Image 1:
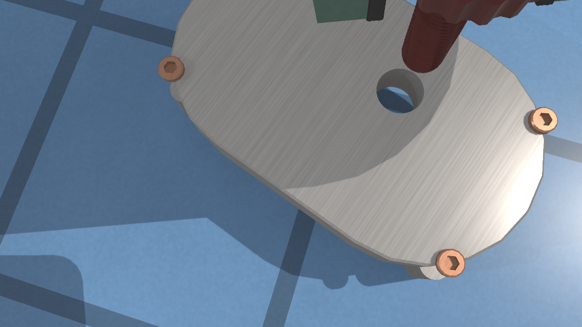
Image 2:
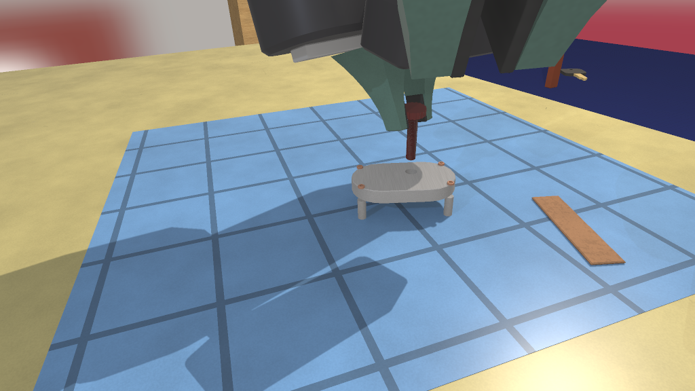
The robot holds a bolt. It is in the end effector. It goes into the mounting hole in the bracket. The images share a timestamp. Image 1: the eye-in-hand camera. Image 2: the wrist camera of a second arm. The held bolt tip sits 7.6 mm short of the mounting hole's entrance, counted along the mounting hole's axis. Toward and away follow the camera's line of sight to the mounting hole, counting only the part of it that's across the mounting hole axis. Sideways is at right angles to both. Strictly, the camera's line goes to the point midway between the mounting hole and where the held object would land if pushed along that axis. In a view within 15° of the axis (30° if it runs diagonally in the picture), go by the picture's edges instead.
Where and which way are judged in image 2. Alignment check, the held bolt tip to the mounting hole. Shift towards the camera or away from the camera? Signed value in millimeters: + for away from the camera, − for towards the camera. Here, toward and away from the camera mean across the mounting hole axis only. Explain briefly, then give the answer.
Image 2: tip at (410, 157), mounting hole at (411, 171)
Image 1: tip at (422, 53), mounting hole at (400, 90)
Let g be the gap along the axis, d the offset away from image 2's camera, and s the offset to the right in image 2
s ≈ -0.6 mm
In image 2 it looks 8.2 mm out along the axis: 0.9 g + 0.44 d = 8.2
In image 1 it looks 5.9 mm out along the axis: 0.39 g + 0.88 d - 0.26 s = 5.9
Solving: g = 7.6 mm, d = 3.2 mm
Answer: -3.2
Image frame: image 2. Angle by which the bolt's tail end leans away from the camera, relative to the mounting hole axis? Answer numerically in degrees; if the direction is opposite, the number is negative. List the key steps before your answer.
If it were straight, the bolt would be seen about 66° from end-on
It's seen about 58° from end-on
Its tail end leans 66 - 58 = 8° towards the camera, so its tip points away from the camera
Answer: -8
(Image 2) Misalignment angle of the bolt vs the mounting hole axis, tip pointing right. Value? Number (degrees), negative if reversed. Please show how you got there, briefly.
Tip at (410, 157)
30 mm back along its center line: (413, 112)
If it were straight, that would be at (412, 110)
The difference has a component of 0.9 px right
At about 1.78 px/mm, that's 0.9 / 1.78 = 0.5 mm
Its tail end leans asin(0.5 / 30) = 1° that way, so its tip points left
Answer: -1
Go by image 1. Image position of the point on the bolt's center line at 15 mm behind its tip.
(442, 10)
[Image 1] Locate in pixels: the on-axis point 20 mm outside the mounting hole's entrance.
(432, 29)
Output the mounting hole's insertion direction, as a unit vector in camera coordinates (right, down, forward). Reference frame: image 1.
[0.03, 0.21, 0.98]
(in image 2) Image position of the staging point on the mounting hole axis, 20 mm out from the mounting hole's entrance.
(412, 140)
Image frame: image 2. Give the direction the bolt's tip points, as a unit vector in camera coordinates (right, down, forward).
[0.05, 0.79, 0.61]
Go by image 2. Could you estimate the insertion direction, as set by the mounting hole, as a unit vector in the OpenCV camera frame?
[0.04, 0.87, 0.50]
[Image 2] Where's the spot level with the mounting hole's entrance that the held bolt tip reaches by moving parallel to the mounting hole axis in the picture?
(410, 169)
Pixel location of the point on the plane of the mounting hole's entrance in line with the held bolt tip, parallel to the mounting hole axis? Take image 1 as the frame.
(411, 74)
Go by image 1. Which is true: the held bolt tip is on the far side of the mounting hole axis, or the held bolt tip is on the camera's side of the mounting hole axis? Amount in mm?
far side, 3.3 mm
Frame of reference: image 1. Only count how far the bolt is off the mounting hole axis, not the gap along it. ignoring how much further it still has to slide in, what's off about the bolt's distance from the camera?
it's too far
